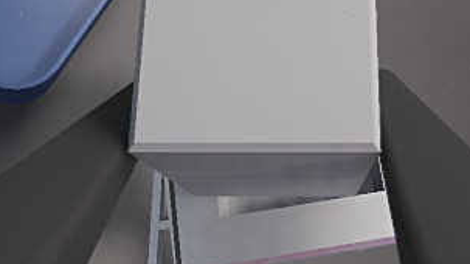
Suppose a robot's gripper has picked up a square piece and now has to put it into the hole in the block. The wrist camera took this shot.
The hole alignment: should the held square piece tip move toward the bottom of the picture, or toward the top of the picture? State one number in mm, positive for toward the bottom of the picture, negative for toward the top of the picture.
-1.3

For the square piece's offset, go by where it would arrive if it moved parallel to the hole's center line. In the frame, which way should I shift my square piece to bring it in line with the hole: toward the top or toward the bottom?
top

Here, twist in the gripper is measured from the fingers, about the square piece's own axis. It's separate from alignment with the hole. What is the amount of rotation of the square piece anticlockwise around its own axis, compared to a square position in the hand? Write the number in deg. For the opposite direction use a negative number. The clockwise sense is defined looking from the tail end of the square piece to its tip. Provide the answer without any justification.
0

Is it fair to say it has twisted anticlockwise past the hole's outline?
No

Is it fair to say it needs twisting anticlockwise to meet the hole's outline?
Yes

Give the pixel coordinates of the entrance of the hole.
(290, 122)

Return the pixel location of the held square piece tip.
(276, 118)

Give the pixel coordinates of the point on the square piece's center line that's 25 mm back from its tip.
(271, 96)

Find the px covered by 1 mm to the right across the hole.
3.5

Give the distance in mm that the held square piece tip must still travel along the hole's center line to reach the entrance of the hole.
Unclear from nearly end-on: about 6 to 27 mm. A side view would help.

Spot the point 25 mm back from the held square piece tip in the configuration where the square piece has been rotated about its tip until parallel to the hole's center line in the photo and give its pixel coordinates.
(271, 96)

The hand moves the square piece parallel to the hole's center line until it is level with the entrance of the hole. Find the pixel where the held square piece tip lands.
(278, 127)
